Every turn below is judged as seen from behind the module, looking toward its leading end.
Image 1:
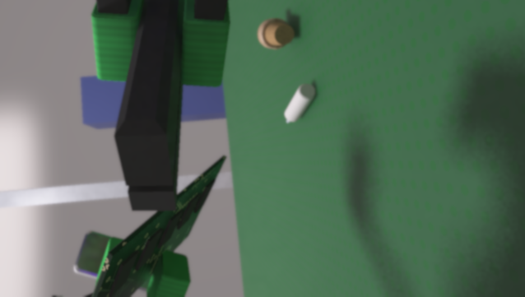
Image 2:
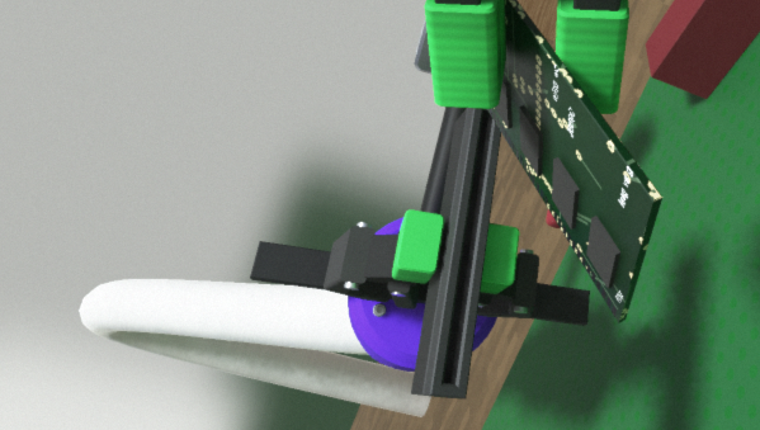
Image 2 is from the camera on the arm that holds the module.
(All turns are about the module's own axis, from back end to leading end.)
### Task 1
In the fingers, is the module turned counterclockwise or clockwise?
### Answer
Counterclockwise

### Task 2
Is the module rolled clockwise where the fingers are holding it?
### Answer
No
